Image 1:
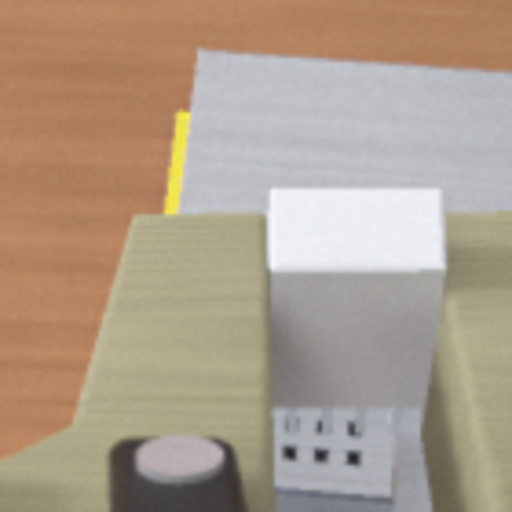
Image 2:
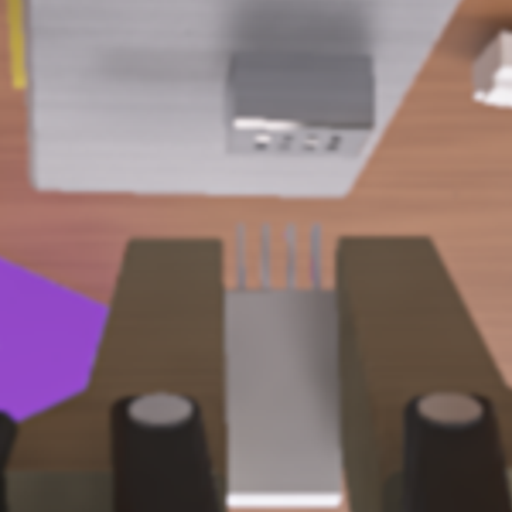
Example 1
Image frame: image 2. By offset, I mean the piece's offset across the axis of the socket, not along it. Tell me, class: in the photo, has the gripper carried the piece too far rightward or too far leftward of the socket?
It has carried it too far leftward.

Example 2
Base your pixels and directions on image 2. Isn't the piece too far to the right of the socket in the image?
No

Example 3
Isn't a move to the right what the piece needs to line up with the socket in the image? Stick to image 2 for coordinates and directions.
Yes

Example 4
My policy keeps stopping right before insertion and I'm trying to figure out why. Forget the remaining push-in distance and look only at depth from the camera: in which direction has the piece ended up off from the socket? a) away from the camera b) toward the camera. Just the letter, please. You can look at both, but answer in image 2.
b
